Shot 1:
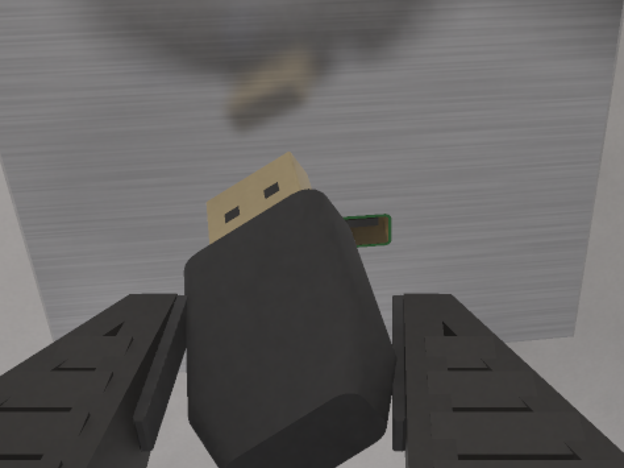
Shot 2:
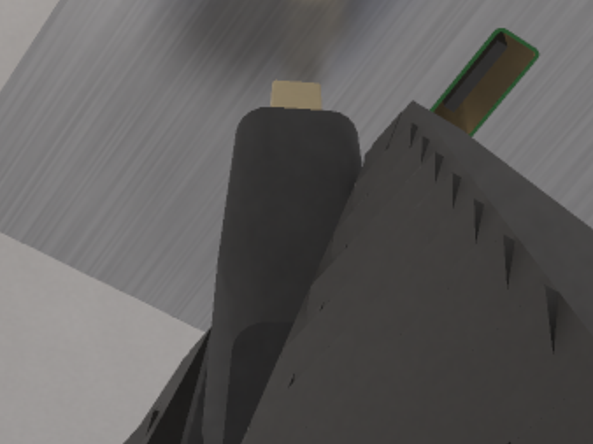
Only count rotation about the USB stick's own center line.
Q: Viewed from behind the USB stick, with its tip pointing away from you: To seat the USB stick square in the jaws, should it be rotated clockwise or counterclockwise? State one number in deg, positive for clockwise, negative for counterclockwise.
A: +28
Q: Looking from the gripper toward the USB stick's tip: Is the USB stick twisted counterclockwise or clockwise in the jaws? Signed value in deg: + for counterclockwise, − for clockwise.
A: +28
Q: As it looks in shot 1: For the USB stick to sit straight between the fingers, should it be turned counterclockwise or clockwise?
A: clockwise
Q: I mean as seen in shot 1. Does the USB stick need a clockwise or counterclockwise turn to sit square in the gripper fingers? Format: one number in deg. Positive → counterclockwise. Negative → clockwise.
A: -28
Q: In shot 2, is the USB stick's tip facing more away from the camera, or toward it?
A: away
